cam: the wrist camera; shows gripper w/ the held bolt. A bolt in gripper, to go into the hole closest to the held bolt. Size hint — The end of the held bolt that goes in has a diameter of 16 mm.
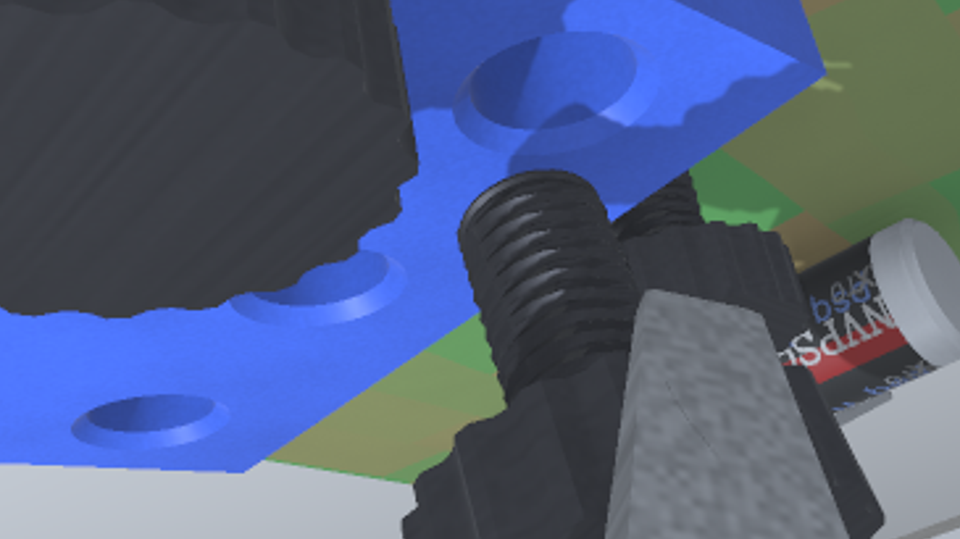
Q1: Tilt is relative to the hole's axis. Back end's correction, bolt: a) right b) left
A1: b
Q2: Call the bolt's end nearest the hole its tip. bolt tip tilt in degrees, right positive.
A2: -6
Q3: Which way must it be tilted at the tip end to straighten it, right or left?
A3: right
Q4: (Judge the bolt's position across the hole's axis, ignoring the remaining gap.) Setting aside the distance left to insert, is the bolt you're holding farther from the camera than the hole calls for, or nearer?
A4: Farther
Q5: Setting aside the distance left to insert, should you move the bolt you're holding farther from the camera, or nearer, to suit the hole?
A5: Nearer
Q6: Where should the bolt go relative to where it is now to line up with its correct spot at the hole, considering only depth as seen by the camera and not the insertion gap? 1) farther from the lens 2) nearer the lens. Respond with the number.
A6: 2
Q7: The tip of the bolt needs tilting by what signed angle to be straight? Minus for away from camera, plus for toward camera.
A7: +14°
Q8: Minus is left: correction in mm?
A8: 5.6 mm
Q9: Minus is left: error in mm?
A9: -5.6 mm
